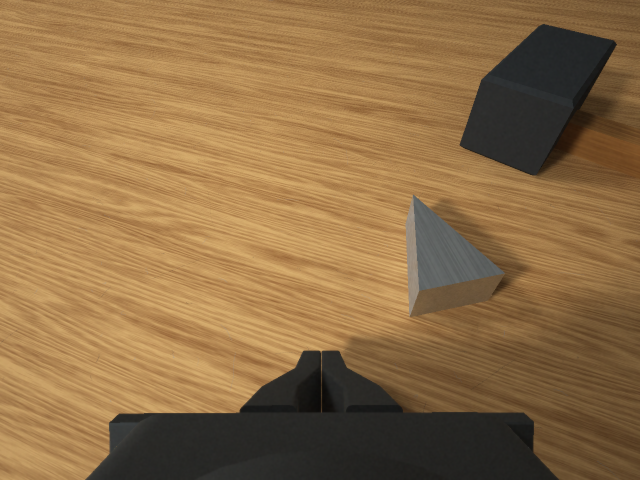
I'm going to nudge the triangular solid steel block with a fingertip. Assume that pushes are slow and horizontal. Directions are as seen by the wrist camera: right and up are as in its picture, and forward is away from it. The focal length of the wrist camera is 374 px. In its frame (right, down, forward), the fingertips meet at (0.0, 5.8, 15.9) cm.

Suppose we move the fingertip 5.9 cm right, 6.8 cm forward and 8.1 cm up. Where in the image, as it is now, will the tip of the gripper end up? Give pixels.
(417, 201)

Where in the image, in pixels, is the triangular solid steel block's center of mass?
(438, 263)

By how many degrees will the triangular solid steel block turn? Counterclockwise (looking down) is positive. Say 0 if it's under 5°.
-11
